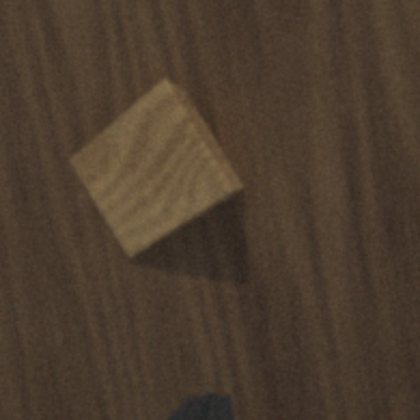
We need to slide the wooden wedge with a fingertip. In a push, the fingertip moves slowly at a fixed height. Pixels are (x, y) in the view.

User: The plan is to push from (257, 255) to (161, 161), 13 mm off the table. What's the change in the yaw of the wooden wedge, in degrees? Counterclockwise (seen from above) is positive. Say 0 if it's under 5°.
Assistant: 0
